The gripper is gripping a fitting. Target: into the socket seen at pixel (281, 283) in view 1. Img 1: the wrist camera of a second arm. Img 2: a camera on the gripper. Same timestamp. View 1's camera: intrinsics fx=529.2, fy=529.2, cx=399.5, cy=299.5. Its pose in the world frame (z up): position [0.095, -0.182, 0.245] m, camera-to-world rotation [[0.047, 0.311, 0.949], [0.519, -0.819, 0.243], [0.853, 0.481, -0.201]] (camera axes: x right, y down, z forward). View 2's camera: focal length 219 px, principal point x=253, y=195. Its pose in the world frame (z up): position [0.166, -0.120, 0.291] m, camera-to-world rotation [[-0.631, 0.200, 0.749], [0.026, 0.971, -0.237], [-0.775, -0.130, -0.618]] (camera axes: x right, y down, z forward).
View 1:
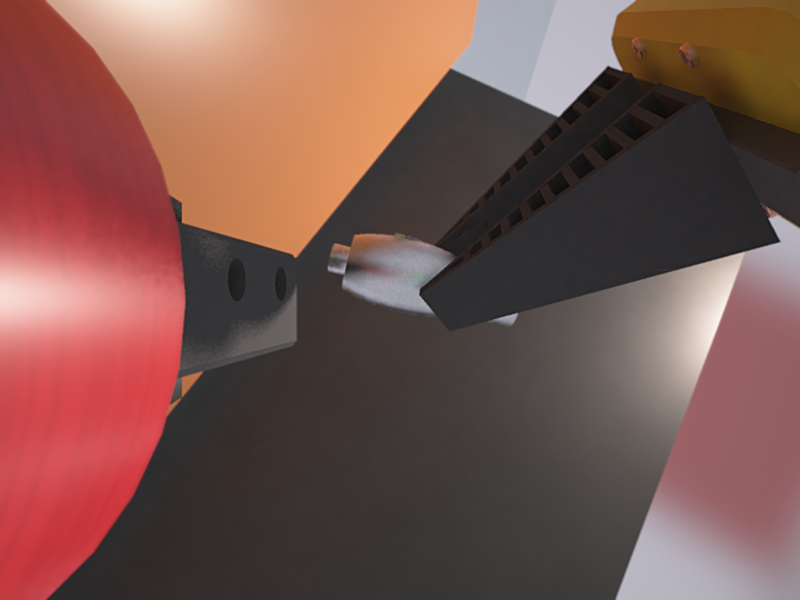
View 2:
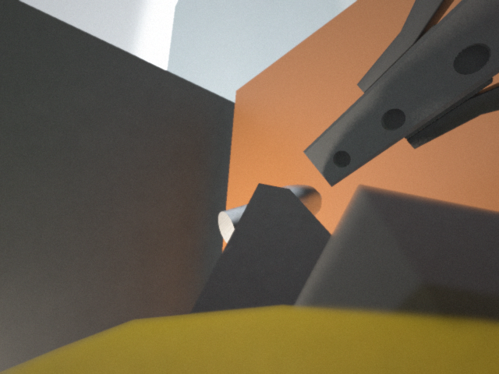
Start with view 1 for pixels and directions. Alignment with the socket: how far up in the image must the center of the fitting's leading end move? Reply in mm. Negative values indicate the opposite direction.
-6.9
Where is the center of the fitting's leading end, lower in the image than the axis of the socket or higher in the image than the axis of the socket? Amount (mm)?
Higher, 6.9 mm
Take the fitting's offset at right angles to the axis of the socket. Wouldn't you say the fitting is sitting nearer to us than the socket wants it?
No
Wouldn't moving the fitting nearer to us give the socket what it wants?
Yes
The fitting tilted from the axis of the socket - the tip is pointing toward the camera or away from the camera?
Toward
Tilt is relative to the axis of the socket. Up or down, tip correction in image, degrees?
Down 14°
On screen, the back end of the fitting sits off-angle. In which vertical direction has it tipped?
Down
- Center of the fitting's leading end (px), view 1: x=331, y=257
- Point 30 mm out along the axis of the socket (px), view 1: x=401, y=283
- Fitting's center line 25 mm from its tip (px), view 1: x=416, y=278
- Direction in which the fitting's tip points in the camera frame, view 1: [-0.97, -0.24, -0.05]
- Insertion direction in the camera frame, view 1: [-0.99, 0.00, 0.10]
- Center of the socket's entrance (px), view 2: x=341, y=159
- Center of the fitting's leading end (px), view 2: x=315, y=197
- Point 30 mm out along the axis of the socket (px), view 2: x=315, y=177
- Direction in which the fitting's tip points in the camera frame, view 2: [0.82, -0.23, 0.53]
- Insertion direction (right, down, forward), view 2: [0.63, -0.36, 0.69]
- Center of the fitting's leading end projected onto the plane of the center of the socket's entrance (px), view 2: x=322, y=192
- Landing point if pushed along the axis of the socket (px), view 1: x=304, y=257
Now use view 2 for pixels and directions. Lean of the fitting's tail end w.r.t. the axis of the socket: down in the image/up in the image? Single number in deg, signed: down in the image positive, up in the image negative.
-2
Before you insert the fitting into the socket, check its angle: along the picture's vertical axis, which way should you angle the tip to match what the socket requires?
Up
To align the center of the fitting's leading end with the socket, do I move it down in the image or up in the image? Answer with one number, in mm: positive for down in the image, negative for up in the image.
-20.9
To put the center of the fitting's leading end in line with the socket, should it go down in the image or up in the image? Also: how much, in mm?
Up, 20.9 mm
